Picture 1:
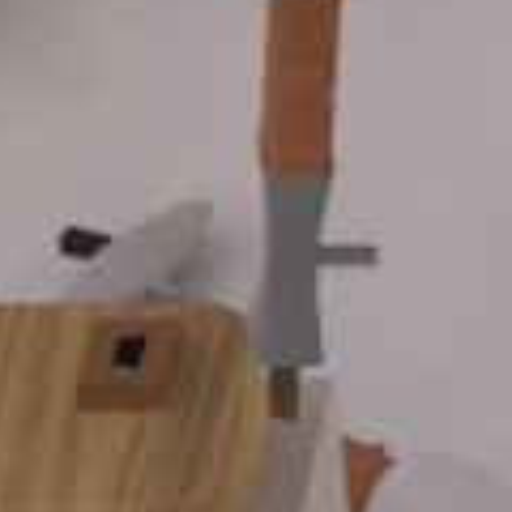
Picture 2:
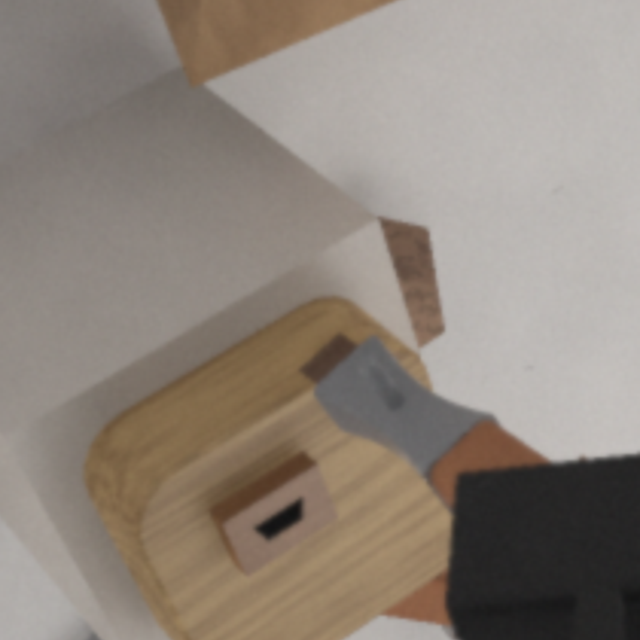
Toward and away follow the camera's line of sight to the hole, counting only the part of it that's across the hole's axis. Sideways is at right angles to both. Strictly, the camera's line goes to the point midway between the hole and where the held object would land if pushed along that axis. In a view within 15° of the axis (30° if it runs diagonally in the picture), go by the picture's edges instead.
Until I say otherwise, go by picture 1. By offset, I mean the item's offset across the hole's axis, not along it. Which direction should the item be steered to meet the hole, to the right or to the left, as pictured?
It should be steered to the left.

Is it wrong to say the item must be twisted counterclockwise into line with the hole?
Yes

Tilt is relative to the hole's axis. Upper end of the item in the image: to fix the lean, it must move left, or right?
left

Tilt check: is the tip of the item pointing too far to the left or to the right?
left

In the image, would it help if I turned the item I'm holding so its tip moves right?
Yes

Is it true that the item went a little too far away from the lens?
No

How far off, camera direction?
14.8 mm too close to the camera.

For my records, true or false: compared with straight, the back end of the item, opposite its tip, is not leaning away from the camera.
True

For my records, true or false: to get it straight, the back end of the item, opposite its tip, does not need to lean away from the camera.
False

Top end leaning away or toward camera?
toward
